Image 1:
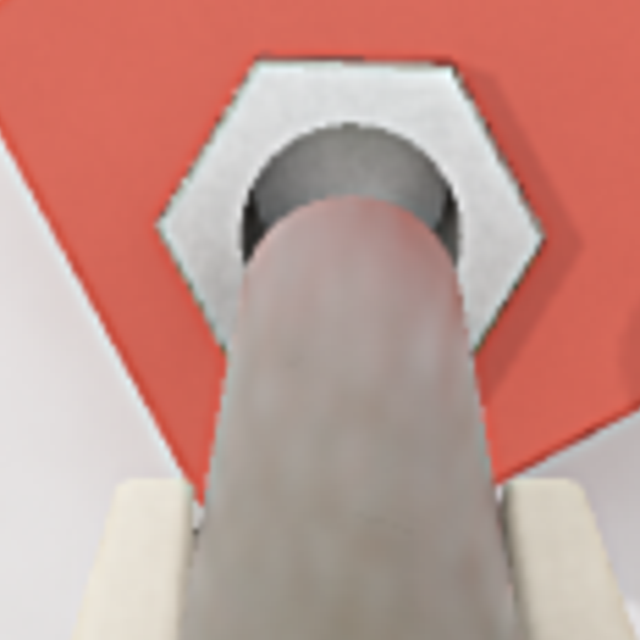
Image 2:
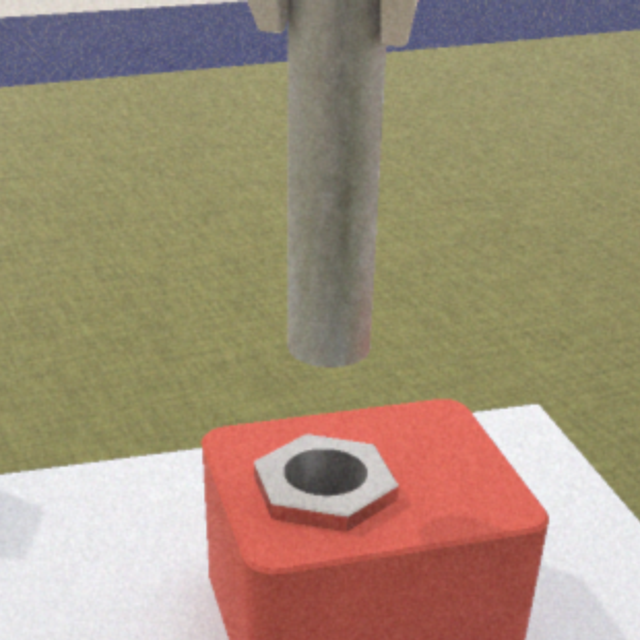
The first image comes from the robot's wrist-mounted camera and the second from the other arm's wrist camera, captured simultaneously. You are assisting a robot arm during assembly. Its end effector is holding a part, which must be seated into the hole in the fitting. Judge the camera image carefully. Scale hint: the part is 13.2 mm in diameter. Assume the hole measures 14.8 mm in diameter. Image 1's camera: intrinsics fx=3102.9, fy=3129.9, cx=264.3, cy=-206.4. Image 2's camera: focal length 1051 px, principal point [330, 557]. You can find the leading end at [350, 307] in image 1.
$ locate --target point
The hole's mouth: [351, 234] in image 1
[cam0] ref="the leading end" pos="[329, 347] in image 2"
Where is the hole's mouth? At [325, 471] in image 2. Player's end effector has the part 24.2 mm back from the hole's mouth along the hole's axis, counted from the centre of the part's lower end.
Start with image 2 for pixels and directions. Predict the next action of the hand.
It's lined up and straight, so guide it straight in.
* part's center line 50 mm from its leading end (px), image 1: [350, 550]
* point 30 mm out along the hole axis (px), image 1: [352, 325]
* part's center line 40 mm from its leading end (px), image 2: [336, 84]
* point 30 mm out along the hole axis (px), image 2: [330, 313]
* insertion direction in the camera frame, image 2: [-0.03, 0.78, 0.63]
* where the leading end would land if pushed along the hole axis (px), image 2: [325, 471]
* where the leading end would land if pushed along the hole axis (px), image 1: [349, 235]
